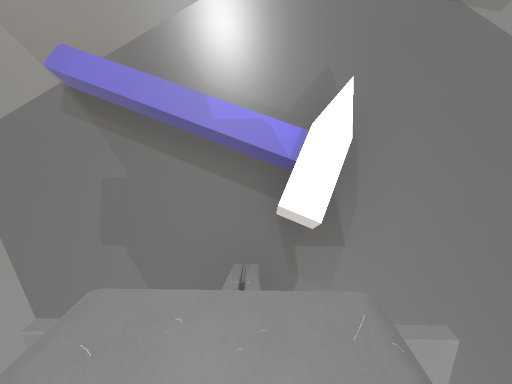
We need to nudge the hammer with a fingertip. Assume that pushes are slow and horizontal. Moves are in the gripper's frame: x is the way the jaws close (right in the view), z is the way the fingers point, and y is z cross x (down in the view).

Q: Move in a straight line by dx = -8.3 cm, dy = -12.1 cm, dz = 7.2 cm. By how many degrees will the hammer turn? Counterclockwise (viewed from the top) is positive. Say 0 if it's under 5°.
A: -17
